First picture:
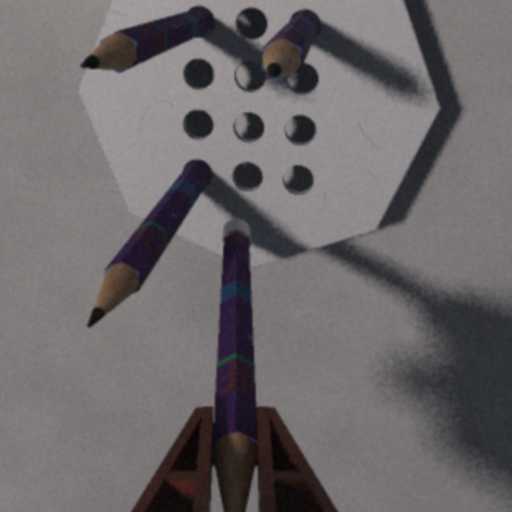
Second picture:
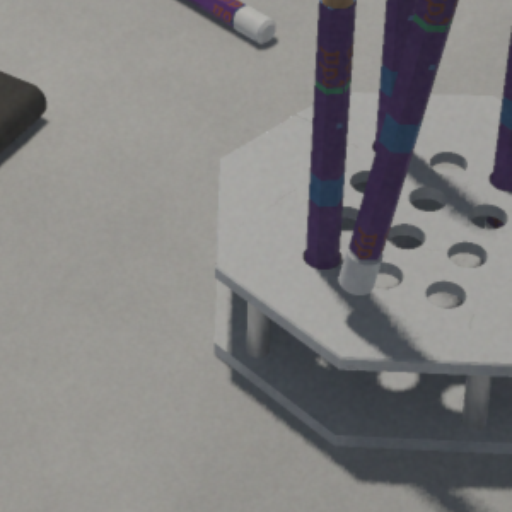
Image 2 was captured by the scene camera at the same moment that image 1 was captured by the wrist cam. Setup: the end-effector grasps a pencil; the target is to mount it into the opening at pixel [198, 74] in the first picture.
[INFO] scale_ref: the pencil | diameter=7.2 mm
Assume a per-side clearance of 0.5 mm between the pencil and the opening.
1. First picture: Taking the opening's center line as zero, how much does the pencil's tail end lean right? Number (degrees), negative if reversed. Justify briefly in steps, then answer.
Leading end at x=236, y=230
50 mm back along its center line: x=235, y=321
If it were straight, that would be at x=196, y=326
The difference has a component of 38.6 px right
At about 5.22 px/mm, that's 38.6 / 5.22 = 7.4 mm
Its tail end leans asin(7.4 / 50) = 9° that way, so its leading end points left
So: +9

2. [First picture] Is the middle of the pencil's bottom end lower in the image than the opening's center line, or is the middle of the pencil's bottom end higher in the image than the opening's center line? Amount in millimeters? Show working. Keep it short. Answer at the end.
Leading end at x=236, y=230, opening at x=198, y=74
Gap along the axis ≈ 6.9 mm
Pushed straight in, it lands at x=240, y=221
Its miss has a component of 145.6 px toward the bottom of the picture
Scale that way ≈ 3.68 px/mm
Offset = 145.6 / 3.68 = 39.6 mm
So: lower, 39.6 mm

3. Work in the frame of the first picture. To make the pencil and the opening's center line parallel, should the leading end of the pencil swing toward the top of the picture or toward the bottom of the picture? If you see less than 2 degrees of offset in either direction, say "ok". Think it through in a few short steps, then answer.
Leading end at x=236, y=230
50 mm back along its center line: x=235, y=321
If it were straight, that would be at x=196, y=326
The difference has a component of 5.7 px toward the top of the picture
At about 4.85 px/mm, that's 5.7 / 4.85 = 1.2 mm
Its tail end leans asin(1.2 / 50) = 1° that way, so its leading end points toward the bottom of the picture
So: ok
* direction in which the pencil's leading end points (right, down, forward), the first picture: [-0.01, -0.18, 0.98]
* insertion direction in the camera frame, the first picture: [0.13, -0.20, 0.97]
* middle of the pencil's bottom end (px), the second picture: x=355, y=285
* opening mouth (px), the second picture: x=368, y=182
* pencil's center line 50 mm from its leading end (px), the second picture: x=410, y=96
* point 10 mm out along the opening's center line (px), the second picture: x=371, y=146
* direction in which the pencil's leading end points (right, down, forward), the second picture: [-0.08, 0.74, 0.66]
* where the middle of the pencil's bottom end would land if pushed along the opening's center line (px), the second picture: x=353, y=310

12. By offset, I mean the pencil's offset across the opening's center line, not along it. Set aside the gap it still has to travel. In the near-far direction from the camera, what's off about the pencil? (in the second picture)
It's too near the camera.

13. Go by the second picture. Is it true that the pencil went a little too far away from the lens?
No
